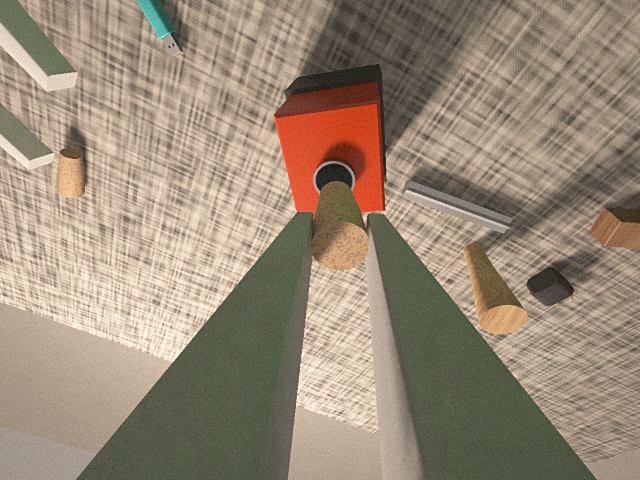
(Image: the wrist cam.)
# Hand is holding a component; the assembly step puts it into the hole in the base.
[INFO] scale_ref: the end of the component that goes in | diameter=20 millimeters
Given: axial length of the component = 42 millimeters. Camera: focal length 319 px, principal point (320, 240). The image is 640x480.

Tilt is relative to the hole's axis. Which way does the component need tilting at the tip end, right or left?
Right
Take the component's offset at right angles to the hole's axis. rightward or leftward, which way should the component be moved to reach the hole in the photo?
leftward
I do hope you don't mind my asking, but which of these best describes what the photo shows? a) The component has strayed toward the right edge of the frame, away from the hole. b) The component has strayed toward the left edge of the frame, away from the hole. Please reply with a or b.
a
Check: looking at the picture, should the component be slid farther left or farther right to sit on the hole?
Farther left
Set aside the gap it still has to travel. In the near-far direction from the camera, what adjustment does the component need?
Move it farther from the camera.
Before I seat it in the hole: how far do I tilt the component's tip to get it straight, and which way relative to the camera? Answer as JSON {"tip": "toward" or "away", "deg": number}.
{"tip": "toward", "deg": 4}
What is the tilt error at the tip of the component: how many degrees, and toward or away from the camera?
4° away from the camera
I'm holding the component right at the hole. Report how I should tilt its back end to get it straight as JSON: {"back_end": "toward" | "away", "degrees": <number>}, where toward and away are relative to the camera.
{"back_end": "away", "degrees": 4}
